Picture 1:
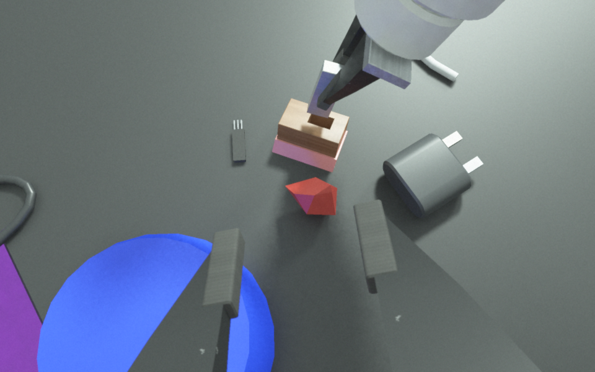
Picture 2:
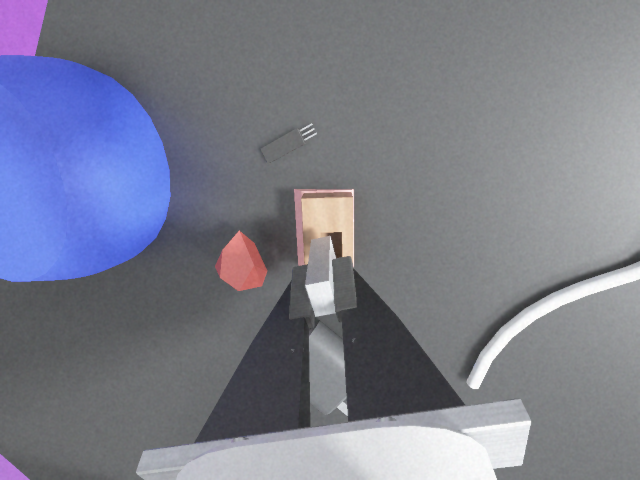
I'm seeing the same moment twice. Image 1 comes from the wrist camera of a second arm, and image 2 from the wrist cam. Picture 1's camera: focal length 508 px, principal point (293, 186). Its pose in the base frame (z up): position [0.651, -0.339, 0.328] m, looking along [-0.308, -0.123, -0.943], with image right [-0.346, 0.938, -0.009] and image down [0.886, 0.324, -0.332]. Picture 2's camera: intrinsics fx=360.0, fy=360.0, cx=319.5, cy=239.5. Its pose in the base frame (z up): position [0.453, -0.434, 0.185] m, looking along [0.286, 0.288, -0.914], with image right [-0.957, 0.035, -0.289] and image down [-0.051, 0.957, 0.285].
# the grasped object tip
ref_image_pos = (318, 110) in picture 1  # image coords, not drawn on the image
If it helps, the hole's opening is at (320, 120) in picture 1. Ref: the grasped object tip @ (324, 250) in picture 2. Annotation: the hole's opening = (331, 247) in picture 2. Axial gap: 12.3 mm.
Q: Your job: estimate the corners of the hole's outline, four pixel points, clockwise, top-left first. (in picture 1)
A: (312, 111), (334, 118), (330, 129), (307, 122)

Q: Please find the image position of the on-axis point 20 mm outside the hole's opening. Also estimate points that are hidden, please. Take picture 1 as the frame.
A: (324, 100)

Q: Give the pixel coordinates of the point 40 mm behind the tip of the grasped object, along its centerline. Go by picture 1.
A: (335, 68)

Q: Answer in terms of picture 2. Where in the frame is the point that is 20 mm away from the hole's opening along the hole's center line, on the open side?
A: (331, 261)

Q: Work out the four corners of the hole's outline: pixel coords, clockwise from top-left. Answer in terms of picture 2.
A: (320, 232), (342, 232), (342, 262), (321, 263)

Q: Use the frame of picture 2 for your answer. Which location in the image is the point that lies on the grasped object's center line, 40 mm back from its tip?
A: (321, 299)

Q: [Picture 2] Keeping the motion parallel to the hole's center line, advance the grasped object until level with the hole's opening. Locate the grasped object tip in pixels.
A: (324, 243)

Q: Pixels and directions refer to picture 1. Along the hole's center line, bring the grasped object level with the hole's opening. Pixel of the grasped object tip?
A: (315, 122)

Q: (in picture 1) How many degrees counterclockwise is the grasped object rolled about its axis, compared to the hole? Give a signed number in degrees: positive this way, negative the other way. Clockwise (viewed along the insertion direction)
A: 12

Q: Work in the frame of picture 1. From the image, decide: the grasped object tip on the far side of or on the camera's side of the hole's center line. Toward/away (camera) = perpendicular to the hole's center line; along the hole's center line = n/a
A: Camera's side

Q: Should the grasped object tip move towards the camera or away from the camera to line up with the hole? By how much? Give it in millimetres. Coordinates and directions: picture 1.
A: Away, 2.8 mm

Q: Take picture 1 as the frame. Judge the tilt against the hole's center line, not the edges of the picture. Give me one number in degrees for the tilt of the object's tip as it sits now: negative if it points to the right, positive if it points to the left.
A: +8°

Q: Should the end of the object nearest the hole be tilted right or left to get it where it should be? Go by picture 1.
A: right
